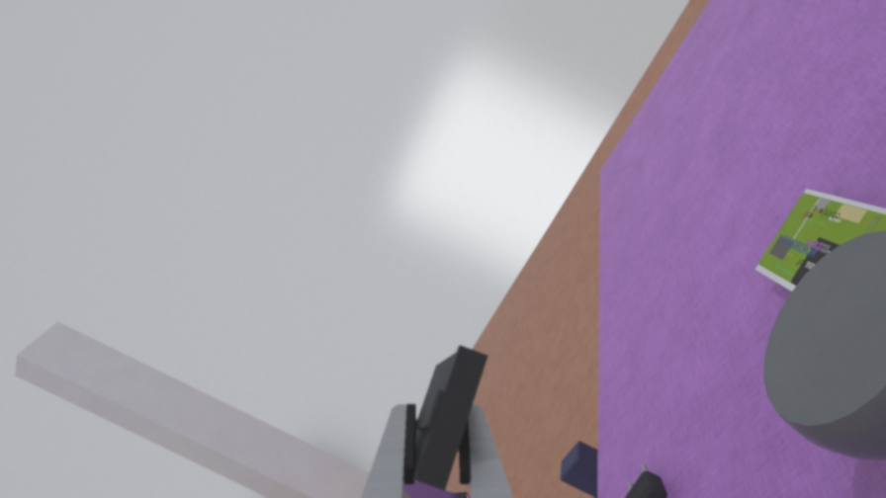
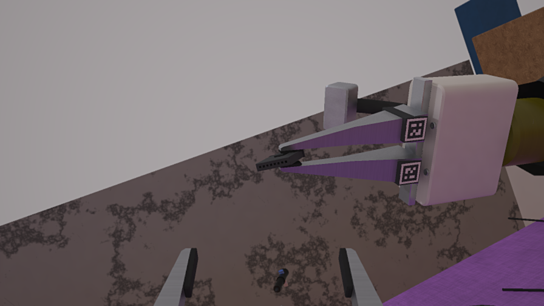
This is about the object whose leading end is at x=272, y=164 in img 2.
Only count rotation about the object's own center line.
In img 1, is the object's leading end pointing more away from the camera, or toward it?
away
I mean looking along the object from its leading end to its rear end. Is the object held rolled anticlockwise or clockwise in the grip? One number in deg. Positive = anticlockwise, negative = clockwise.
+19
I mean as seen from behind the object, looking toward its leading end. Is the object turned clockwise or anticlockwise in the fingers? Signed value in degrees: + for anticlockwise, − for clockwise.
-19
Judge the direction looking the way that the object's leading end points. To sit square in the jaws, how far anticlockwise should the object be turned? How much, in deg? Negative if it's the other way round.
+19
